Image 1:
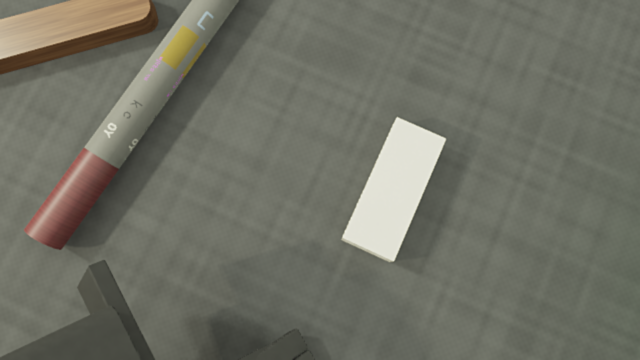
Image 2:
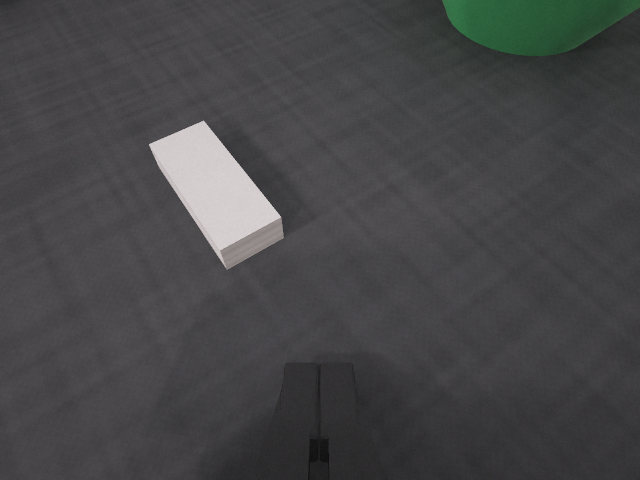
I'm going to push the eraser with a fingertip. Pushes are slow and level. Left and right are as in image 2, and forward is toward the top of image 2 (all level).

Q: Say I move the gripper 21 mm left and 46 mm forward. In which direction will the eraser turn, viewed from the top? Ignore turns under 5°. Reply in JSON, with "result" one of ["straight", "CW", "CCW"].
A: {"result": "straight"}

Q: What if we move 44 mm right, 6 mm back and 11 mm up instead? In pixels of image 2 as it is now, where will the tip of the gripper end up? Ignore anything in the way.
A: [497, 383]
